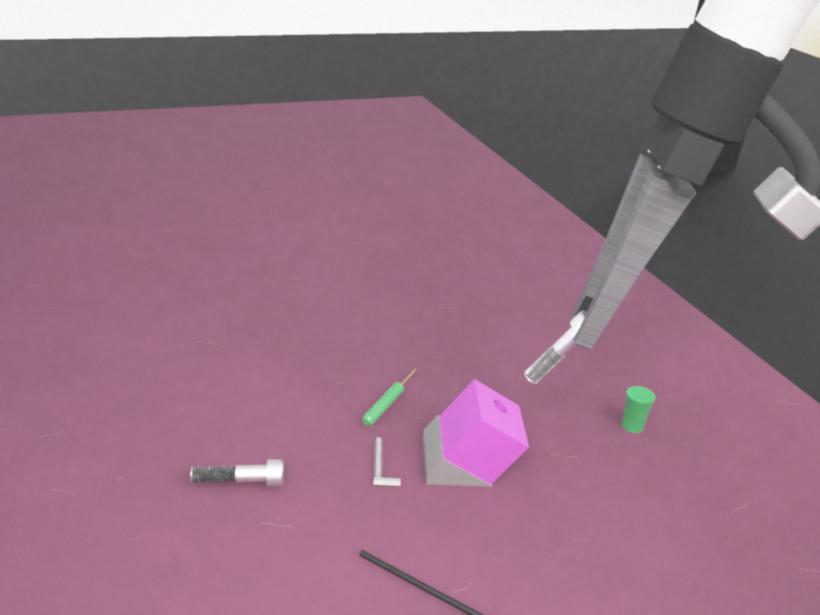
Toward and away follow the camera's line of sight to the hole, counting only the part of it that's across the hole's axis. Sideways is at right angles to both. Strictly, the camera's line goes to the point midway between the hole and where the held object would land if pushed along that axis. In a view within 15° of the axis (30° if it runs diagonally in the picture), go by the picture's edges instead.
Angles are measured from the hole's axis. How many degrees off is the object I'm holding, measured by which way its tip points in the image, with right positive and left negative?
-2°

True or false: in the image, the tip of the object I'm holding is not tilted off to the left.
False
